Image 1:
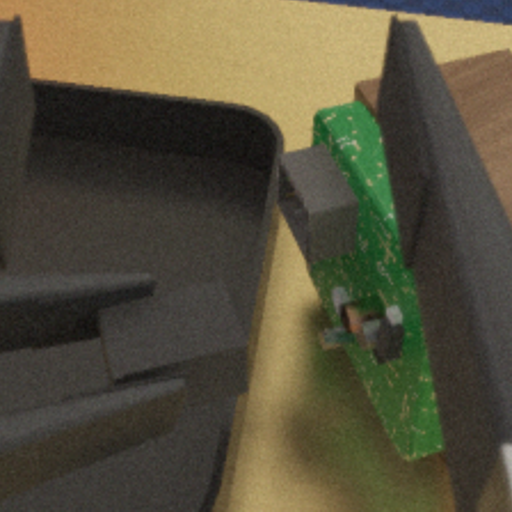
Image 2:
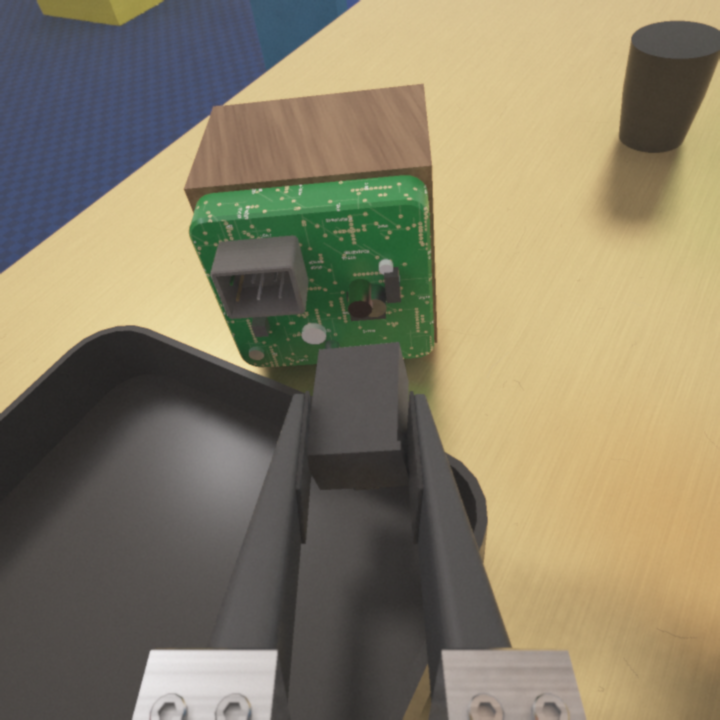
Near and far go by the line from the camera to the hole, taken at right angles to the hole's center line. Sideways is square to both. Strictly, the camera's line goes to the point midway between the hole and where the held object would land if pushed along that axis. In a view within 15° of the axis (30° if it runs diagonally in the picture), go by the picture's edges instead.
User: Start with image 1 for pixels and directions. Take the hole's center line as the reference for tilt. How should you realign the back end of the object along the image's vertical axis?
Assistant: Tilt it down
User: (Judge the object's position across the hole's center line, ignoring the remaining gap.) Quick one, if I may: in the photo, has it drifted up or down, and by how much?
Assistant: Down, 24 mm
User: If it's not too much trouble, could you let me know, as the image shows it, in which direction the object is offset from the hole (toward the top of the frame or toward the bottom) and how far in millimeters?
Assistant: Toward the bottom of the frame, 24 mm
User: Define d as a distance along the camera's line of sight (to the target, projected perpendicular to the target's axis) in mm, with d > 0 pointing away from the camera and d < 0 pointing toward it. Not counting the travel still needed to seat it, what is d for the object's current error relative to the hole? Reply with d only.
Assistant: -16
